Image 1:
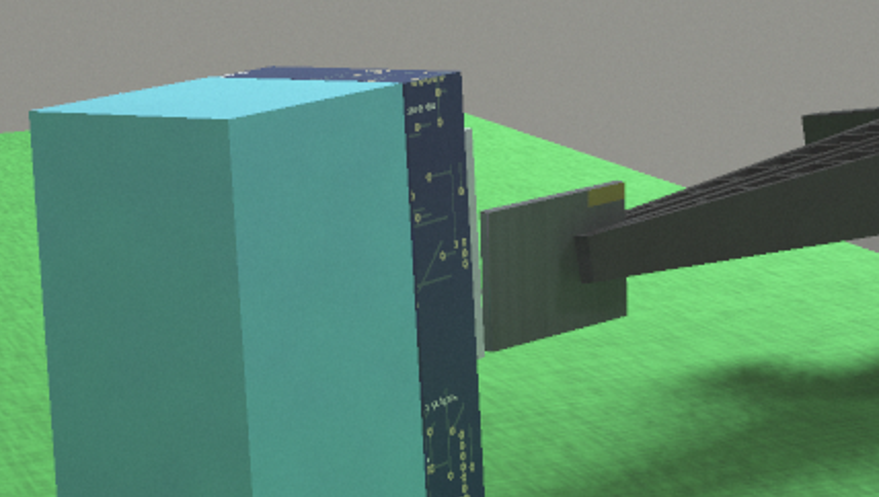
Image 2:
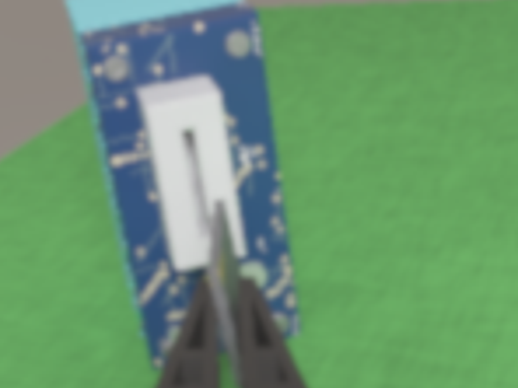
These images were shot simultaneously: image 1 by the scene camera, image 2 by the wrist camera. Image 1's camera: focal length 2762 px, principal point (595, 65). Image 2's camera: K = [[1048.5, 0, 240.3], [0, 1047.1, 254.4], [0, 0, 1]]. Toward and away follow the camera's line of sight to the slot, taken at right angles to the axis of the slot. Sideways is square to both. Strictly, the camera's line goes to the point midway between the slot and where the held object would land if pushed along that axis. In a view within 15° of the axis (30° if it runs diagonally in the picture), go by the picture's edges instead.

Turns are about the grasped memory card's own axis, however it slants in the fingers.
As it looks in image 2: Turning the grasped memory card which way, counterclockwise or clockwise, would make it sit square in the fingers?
Clockwise
